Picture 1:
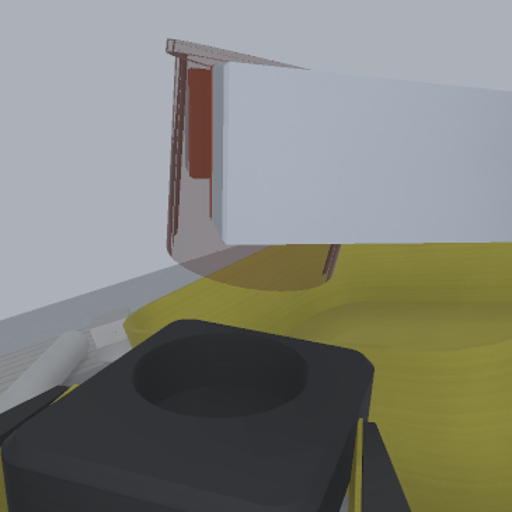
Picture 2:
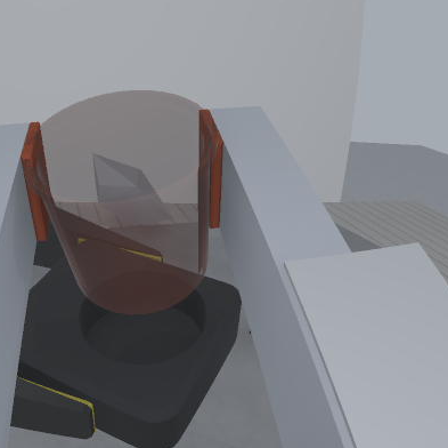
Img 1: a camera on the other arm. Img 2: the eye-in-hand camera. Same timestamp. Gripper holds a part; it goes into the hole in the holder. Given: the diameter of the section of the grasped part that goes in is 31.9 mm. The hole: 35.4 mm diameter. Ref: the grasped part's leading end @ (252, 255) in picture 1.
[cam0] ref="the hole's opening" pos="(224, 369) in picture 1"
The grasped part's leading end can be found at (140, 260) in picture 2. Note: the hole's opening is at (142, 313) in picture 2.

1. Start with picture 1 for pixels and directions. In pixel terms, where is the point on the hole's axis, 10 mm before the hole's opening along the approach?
(225, 324)
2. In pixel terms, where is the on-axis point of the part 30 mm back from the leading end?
(279, 96)
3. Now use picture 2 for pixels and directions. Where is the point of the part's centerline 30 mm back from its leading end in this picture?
(121, 159)
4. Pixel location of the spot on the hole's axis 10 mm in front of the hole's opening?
(141, 288)
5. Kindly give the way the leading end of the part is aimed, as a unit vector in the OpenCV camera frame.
[0.16, 0.80, 0.58]
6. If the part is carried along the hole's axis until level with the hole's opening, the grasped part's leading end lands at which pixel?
(144, 327)
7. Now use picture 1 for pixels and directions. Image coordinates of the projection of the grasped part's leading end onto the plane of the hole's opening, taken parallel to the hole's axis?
(247, 367)
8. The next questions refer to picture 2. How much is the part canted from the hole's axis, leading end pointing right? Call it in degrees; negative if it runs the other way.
5
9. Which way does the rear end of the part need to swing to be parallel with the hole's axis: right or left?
right
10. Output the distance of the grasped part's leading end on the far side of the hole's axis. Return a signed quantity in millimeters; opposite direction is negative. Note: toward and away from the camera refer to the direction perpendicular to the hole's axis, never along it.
-4.9
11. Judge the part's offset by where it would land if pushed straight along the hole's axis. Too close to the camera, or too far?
Too close.
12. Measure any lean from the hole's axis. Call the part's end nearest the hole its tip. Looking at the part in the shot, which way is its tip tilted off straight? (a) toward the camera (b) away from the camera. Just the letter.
b
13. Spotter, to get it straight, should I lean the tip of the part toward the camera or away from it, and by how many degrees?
Toward the camera, 6°
